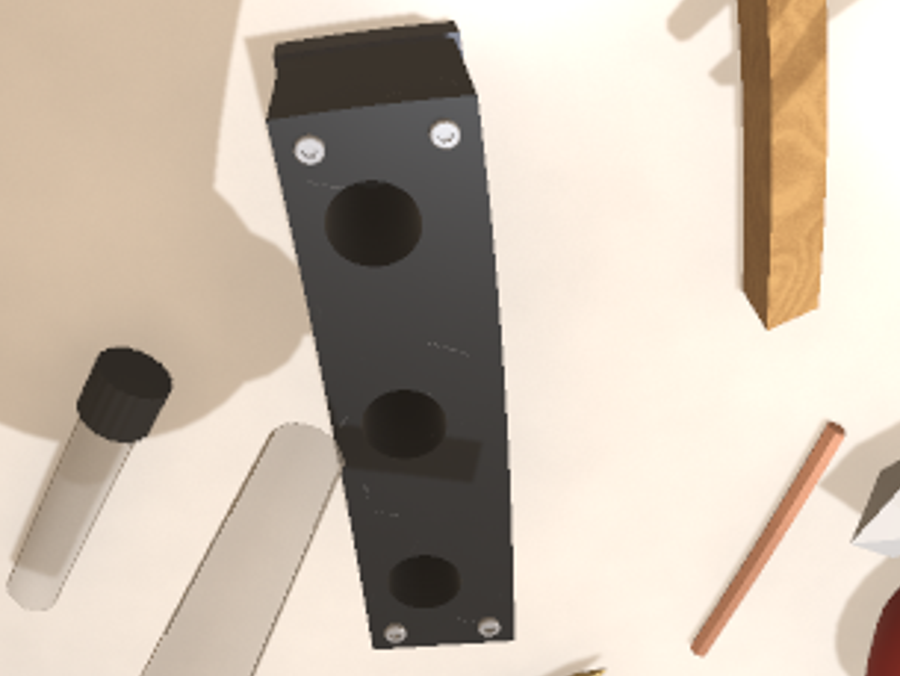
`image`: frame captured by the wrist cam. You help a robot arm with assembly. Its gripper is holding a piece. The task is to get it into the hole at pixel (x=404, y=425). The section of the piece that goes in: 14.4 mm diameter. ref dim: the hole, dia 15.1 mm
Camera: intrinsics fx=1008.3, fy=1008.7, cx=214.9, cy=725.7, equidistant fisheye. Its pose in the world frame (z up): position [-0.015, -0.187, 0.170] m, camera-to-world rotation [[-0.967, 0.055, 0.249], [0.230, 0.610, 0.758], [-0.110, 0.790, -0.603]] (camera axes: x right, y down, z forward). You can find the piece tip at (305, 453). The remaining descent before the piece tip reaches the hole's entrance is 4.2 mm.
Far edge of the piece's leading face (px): (305, 482)
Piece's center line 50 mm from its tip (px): (210, 651)
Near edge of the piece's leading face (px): (304, 423)
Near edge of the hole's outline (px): (406, 389)
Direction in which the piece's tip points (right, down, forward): [0.33, -0.74, 0.58]
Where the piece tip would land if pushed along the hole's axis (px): (306, 440)
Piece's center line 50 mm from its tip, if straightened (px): (287, 667)

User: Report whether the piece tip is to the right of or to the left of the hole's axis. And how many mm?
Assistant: Left, 17.4 mm

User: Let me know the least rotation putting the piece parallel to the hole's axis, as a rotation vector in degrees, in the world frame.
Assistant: [-4, -12, 0]

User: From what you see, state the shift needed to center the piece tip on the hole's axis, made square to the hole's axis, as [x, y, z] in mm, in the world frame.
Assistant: [-17.8, -1.2, 0.0]

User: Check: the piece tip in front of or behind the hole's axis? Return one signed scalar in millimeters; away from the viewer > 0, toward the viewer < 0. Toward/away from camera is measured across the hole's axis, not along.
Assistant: 3.9

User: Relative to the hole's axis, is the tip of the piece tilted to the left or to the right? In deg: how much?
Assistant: Right, 13°

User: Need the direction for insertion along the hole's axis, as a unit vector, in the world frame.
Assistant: [0.00, 0.00, -1.00]

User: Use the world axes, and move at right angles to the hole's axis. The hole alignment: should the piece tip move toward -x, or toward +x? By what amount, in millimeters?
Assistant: -x, 17.8 mm

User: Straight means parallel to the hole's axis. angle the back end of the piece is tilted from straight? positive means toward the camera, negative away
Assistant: +2°
